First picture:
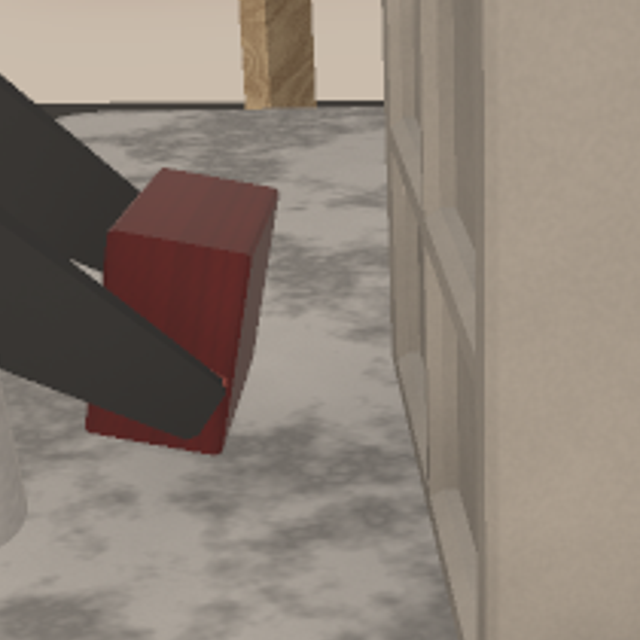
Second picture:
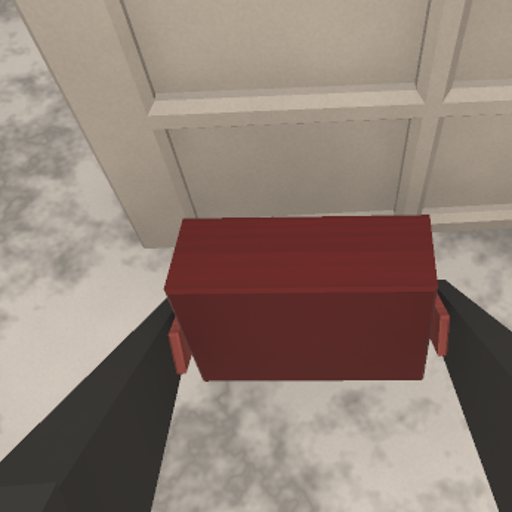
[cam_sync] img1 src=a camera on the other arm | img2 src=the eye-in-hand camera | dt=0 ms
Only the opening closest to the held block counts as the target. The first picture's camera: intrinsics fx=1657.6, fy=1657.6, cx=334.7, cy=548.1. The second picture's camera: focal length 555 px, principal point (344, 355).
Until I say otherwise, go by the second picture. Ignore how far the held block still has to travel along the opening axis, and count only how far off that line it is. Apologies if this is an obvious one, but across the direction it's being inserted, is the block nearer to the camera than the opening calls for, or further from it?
nearer

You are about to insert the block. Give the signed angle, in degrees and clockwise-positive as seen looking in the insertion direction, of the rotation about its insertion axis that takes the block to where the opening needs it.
+3°

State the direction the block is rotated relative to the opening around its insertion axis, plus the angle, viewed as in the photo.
counterclockwise, 3°

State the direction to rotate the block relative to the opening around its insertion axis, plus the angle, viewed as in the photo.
clockwise, 3°

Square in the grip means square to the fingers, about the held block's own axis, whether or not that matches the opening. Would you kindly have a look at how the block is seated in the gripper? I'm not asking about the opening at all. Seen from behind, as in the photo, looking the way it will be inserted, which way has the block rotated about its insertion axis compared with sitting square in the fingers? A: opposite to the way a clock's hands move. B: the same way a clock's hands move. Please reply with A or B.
A

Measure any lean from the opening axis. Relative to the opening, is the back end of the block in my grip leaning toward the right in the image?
No

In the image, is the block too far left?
No

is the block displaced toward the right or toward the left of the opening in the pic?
toward the right

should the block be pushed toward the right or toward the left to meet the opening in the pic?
toward the left

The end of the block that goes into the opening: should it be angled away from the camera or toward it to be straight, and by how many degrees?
Toward the camera, 12°

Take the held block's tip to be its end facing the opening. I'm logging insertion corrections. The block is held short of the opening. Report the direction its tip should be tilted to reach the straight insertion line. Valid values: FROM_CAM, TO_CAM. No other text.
TO_CAM
